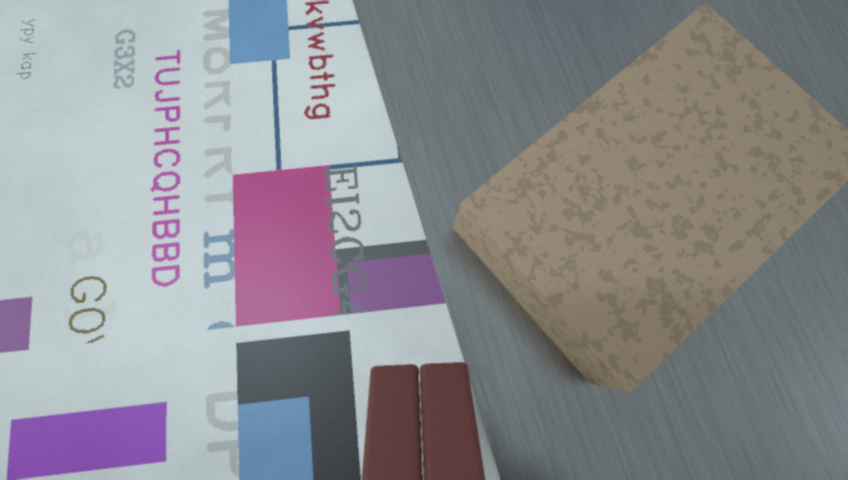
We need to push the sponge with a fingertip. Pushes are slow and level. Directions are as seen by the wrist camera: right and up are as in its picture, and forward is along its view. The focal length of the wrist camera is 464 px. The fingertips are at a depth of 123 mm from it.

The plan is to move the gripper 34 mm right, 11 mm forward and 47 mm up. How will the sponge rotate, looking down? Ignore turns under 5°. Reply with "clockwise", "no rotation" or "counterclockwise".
clockwise

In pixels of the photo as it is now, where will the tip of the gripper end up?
(539, 217)

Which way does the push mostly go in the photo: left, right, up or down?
up

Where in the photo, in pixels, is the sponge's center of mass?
(647, 194)

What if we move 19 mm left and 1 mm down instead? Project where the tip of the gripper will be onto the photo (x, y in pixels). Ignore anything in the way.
(346, 397)
